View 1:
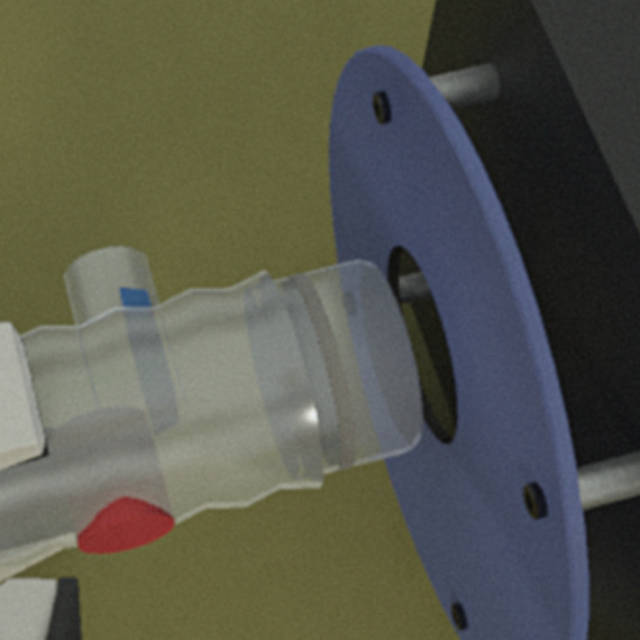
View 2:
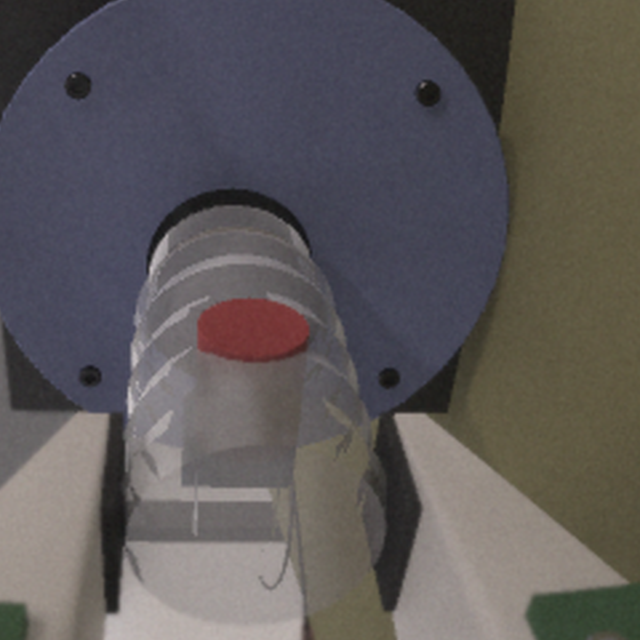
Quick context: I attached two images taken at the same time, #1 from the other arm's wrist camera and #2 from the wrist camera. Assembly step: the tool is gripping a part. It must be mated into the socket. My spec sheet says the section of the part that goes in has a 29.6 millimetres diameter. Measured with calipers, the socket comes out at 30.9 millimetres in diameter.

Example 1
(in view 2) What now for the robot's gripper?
It's lined up and straight, so guide it straight in.
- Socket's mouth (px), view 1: (420, 345)
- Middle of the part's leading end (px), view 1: (389, 353)
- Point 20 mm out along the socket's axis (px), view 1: (292, 378)
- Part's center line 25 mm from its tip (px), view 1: (228, 394)
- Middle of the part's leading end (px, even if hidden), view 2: (231, 277)
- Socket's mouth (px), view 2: (229, 265)
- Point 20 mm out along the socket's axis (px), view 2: (235, 321)
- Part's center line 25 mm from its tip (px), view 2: (238, 353)
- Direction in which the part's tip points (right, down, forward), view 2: [0.03, -0.46, 0.88]
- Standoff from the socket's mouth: 4.9 mm
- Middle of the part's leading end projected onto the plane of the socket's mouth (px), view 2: (229, 265)
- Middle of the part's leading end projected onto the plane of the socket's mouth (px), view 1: (420, 345)
